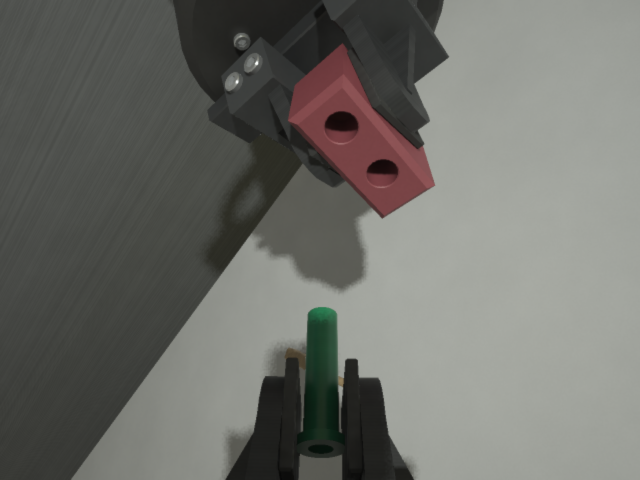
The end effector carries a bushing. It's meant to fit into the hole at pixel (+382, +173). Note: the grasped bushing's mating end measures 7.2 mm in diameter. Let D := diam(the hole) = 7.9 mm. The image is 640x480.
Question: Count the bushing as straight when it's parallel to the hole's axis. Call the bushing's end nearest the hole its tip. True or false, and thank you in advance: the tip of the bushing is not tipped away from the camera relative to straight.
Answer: True

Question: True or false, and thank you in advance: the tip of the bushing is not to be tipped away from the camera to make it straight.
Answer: False

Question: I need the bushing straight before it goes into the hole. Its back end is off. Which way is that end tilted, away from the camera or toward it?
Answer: Away from the camera.

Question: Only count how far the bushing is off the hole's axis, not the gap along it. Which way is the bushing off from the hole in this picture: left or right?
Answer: left

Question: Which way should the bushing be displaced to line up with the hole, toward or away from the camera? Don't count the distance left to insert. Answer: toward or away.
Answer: toward

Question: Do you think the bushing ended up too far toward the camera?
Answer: No
